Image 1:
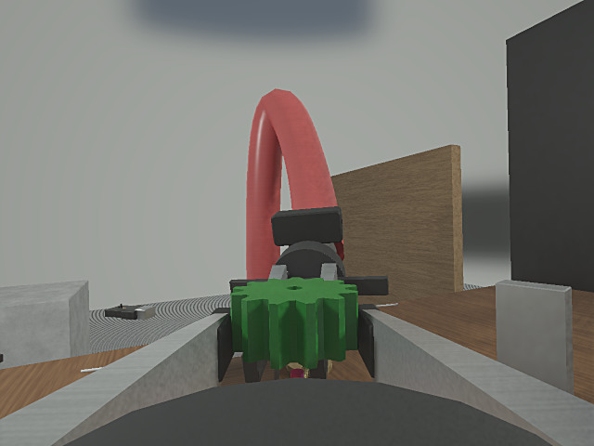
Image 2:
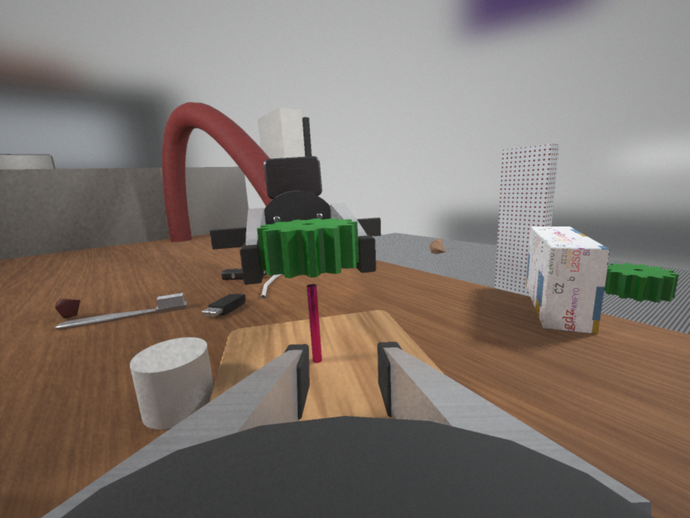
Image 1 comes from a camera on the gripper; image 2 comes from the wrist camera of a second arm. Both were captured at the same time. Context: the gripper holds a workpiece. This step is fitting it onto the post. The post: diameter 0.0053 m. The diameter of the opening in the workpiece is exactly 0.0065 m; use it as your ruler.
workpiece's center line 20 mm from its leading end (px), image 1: (294, 289)
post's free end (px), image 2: (311, 285)
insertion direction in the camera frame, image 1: [0.02, 1.00, 0.00]
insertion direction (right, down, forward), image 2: [0.05, 0.97, 0.23]
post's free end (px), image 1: (297, 371)
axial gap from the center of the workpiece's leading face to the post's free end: 11.6 mm
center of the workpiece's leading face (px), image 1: (295, 340)
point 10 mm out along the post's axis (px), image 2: (310, 267)
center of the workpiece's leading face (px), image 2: (310, 264)
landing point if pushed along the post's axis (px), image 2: (312, 286)
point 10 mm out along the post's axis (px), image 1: (296, 345)
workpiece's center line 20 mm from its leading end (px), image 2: (307, 225)
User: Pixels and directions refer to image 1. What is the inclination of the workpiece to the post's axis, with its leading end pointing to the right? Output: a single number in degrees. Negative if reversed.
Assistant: 0
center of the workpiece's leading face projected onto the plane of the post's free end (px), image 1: (296, 370)
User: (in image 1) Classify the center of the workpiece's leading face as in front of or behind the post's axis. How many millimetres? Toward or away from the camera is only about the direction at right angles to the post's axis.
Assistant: behind, 1.2 mm
